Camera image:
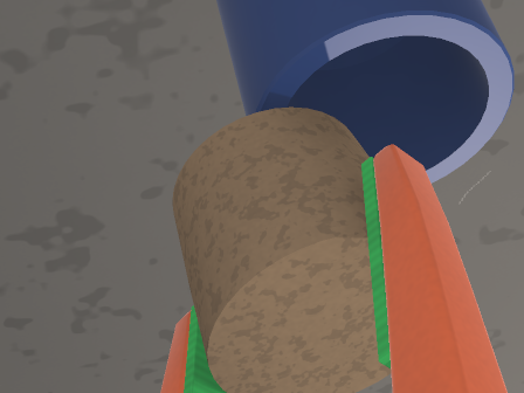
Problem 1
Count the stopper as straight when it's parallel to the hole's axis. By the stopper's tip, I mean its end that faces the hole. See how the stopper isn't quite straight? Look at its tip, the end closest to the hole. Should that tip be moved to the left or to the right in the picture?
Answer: Right
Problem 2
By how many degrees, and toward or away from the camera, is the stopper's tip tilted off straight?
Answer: 4 degrees, away from the camera.
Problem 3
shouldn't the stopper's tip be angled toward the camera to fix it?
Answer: yes
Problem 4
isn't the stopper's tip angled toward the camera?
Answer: no
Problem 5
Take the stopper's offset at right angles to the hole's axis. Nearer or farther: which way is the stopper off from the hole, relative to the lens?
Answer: Farther
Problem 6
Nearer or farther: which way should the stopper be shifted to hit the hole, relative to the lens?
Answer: Nearer
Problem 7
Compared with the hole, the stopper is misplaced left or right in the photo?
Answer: Left
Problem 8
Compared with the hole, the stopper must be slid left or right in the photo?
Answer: Right
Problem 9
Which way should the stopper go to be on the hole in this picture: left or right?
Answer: right
